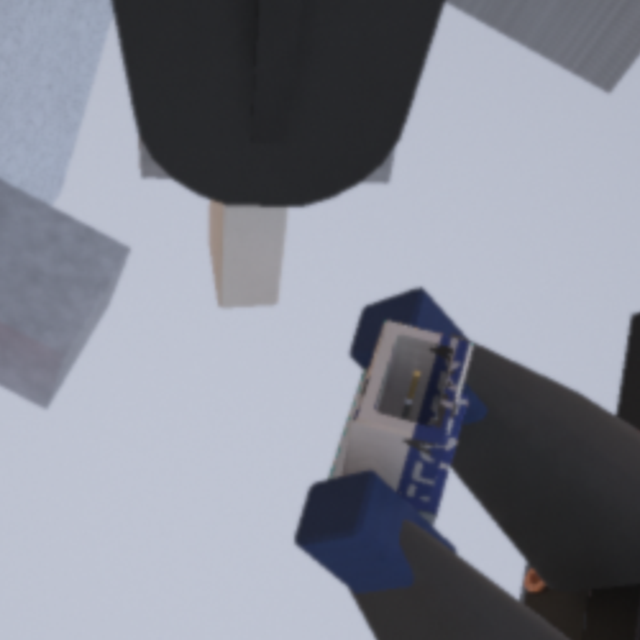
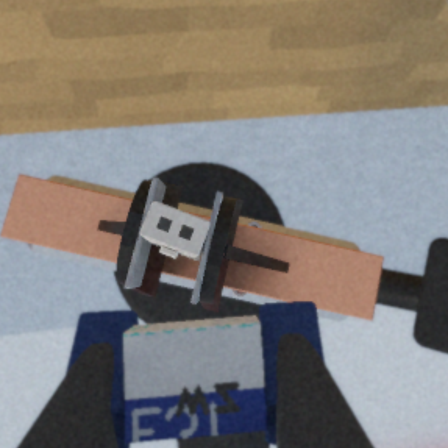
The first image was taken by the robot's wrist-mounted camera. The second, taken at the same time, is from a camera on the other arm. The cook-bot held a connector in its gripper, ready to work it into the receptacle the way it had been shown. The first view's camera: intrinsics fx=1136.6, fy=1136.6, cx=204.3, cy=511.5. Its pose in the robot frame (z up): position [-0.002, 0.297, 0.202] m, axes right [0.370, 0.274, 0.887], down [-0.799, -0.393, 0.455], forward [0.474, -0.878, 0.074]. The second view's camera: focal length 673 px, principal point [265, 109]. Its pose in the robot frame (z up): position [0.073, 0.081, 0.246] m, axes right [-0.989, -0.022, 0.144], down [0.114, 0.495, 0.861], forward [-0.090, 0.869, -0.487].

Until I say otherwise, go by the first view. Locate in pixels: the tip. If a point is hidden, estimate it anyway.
[242, 271]

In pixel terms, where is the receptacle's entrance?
[415, 379]

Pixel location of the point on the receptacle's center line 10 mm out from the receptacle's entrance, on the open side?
[430, 320]

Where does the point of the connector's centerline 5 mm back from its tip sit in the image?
[244, 237]

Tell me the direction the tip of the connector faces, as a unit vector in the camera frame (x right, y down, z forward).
[-0.02, 0.55, 0.84]

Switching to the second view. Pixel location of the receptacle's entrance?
[200, 356]

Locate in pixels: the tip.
[175, 228]

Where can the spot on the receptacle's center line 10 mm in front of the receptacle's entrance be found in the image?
[201, 349]

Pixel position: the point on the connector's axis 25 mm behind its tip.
[177, 234]

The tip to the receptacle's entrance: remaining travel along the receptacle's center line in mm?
6.3 mm

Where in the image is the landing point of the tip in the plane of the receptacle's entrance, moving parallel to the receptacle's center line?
[172, 226]

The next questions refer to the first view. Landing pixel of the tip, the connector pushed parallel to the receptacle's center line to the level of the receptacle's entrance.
[240, 308]

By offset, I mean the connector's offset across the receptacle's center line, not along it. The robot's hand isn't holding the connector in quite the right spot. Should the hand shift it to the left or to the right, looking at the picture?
It should shift it to the right.

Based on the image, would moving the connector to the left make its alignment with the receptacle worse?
Yes

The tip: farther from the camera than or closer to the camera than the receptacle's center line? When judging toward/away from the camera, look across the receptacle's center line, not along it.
Farther

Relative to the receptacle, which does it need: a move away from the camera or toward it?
toward

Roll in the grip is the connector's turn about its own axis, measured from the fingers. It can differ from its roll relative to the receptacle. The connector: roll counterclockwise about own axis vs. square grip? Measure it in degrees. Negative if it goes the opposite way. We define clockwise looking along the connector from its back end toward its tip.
7

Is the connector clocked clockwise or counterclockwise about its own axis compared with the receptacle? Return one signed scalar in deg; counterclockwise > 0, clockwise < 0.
24

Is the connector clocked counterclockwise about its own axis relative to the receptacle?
Yes

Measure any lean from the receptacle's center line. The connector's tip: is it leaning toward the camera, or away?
toward

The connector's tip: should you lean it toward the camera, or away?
away

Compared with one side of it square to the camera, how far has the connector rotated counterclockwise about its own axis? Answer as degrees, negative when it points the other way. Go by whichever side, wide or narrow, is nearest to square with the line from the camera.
10
